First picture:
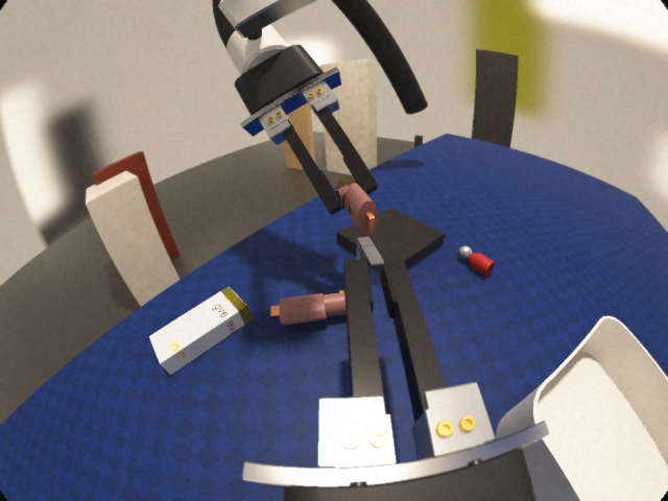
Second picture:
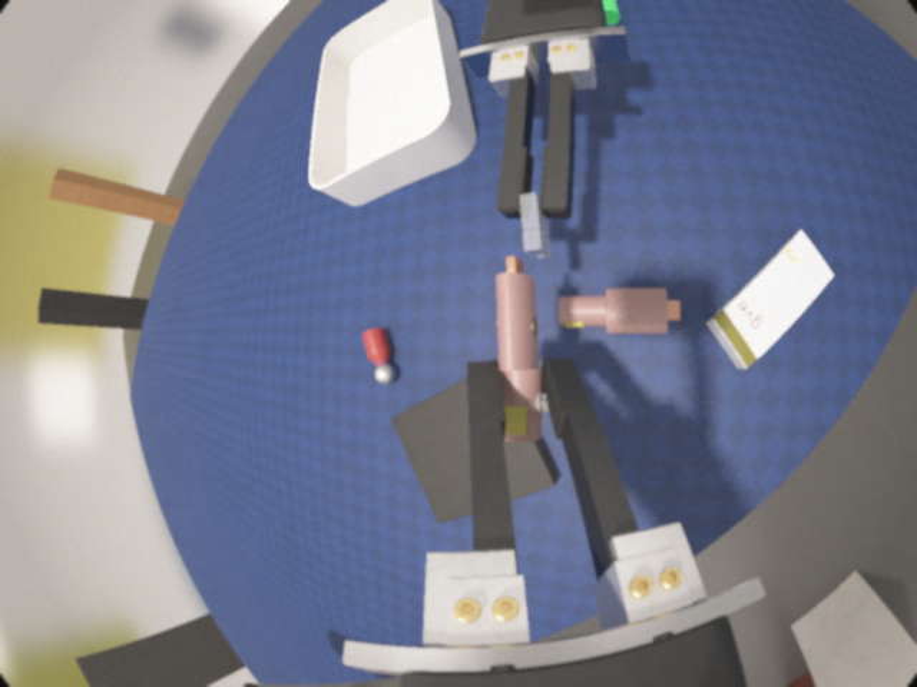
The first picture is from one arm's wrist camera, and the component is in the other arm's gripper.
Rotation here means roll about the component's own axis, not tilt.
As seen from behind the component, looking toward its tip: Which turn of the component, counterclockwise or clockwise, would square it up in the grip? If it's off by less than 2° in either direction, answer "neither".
clockwise
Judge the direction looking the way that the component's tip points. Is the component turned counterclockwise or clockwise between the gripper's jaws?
counterclockwise
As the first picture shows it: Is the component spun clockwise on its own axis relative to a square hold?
yes
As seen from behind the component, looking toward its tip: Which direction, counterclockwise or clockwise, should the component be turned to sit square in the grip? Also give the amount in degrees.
clockwise, 27.9°
